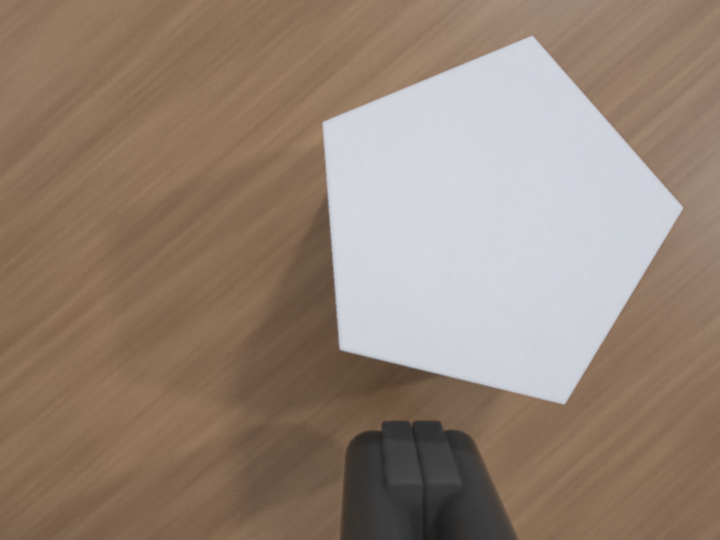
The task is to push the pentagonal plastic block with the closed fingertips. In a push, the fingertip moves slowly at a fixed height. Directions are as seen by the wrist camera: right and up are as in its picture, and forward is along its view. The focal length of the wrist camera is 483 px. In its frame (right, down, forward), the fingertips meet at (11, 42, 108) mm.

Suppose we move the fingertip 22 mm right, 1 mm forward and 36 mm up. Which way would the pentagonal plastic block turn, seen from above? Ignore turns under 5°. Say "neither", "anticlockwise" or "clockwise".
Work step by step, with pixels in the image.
The push goes from (411, 457) to (507, 294).
In the image, it goes mostly up.
The center of mass is at (463, 234).
The push's line passes right of the center of mass.
Pushing up, right of the center of mass, turns it counterclockwise.
Answer: anticlockwise

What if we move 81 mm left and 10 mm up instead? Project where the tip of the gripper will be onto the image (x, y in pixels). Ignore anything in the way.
(49, 410)
